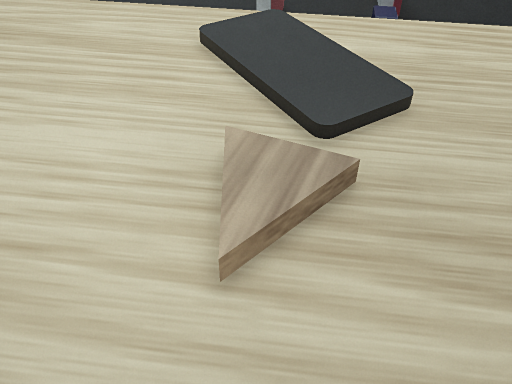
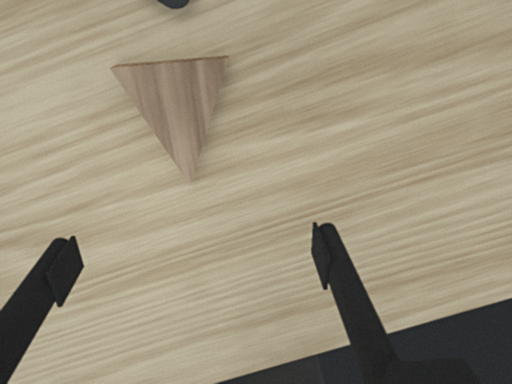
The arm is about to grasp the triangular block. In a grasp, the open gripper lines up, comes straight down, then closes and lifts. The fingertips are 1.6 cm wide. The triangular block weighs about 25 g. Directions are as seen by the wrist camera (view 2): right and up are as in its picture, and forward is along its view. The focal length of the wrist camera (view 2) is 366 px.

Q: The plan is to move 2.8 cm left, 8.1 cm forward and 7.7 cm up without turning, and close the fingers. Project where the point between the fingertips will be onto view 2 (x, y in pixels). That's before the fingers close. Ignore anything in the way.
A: [173, 106]

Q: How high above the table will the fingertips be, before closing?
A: 0.9 cm

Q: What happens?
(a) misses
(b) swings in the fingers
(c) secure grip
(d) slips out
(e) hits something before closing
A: c
